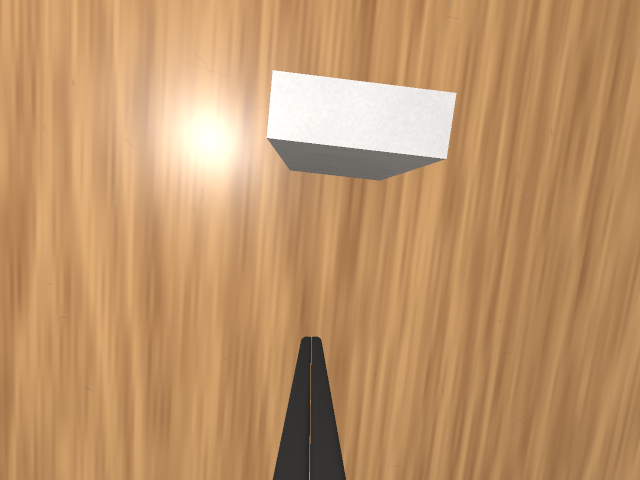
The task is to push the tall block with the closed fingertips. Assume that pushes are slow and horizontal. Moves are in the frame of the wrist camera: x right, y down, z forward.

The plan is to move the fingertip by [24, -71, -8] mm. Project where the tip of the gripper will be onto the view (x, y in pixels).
[375, 160]

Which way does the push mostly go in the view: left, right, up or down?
up

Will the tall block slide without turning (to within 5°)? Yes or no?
No

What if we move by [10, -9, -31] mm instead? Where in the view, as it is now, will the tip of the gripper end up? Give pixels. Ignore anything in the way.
[340, 343]
